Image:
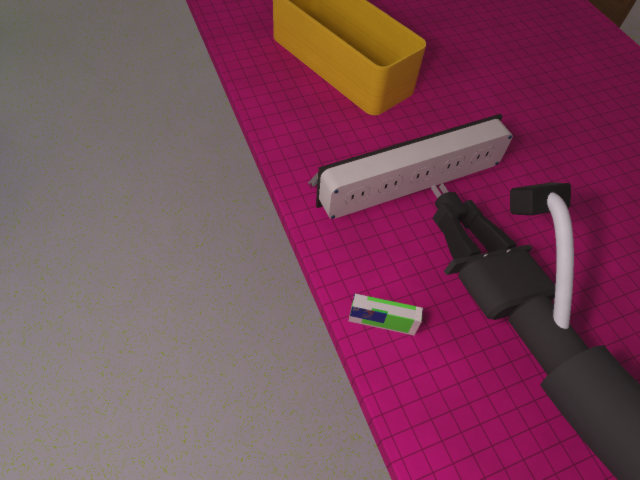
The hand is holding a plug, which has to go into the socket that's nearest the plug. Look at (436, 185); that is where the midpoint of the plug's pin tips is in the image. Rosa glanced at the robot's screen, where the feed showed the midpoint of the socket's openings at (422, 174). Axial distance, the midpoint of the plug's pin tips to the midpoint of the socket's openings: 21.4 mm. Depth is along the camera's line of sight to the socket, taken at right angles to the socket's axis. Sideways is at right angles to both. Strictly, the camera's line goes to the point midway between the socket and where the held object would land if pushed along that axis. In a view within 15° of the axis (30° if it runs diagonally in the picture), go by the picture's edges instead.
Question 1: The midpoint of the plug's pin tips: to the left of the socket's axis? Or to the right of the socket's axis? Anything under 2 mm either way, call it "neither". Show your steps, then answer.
Tip at (436, 185), socket at (422, 174)
Gap along the axis ≈ 21.4 mm
Pushed straight in, it lands at (427, 172)
Its miss has a component of 5.1 px to the right
Scale that way ≈ 0.89 px/mm
Offset = 5.1 / 0.89 = 5.7 mm
=> Right
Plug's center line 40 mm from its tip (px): (454, 213)
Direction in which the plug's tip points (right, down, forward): [-0.40, -0.82, 0.41]
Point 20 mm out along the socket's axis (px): (431, 186)
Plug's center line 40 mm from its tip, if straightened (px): (455, 211)
